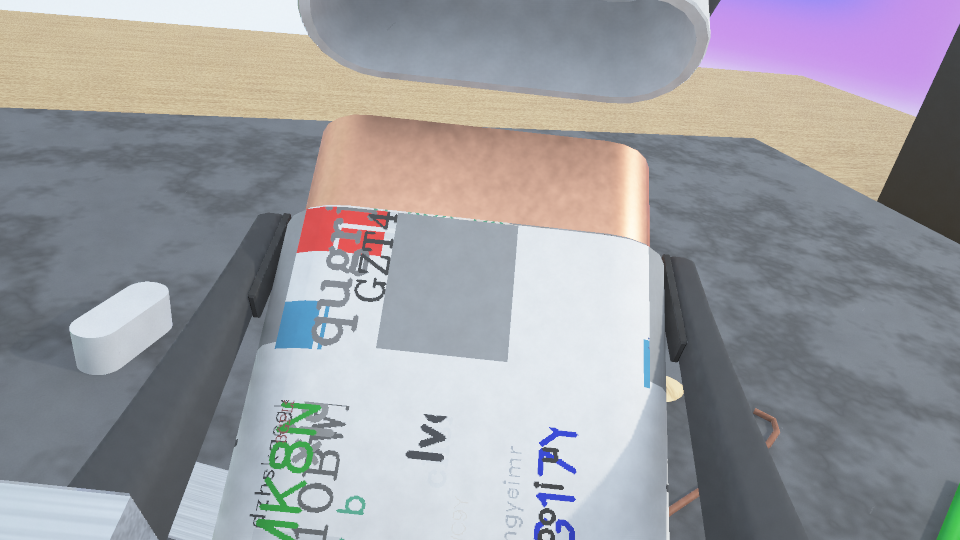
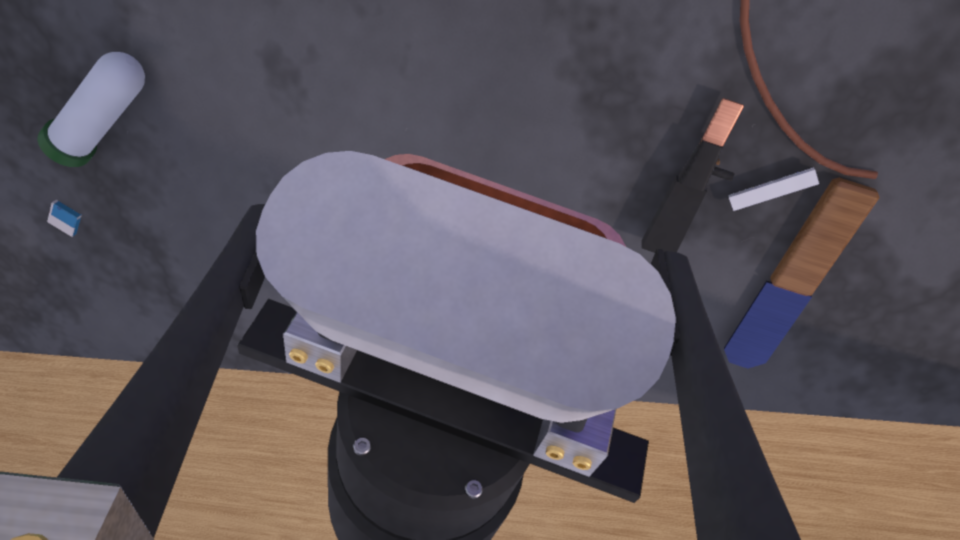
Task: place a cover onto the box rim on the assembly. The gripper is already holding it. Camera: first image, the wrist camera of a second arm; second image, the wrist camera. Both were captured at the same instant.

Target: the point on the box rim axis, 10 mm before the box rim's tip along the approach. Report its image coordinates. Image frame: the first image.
(490, 113)
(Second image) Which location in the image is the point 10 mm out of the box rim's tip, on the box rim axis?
(497, 210)
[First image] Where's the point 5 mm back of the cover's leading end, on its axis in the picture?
(504, 12)
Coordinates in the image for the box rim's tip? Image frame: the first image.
(485, 161)
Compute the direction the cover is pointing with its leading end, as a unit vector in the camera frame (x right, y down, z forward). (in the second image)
[-0.05, 0.29, 0.96]
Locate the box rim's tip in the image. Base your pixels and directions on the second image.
(493, 229)
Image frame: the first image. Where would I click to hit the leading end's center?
(501, 38)
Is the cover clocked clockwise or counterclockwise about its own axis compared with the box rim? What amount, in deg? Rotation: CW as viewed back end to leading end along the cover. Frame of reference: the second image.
0.0°
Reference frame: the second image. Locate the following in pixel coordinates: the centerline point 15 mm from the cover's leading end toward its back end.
(463, 291)
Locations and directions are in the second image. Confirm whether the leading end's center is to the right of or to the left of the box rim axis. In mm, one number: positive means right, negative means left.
-3.2
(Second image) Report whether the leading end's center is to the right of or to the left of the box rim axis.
Left
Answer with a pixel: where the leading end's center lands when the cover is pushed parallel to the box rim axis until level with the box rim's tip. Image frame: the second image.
(459, 323)
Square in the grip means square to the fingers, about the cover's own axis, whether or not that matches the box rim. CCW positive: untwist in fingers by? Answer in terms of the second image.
+14.0°
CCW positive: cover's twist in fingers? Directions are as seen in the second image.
-14.0°
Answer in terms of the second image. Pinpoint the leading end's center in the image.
(461, 313)
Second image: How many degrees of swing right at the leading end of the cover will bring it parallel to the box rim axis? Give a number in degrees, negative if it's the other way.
0.0
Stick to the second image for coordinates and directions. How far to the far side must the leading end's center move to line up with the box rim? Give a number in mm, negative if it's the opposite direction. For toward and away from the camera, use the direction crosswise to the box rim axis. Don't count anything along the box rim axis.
+19.6
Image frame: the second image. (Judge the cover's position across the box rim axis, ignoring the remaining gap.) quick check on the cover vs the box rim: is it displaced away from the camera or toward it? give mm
toward the camera, 19.6 mm
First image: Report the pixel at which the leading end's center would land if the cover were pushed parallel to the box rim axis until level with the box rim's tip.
(496, 85)
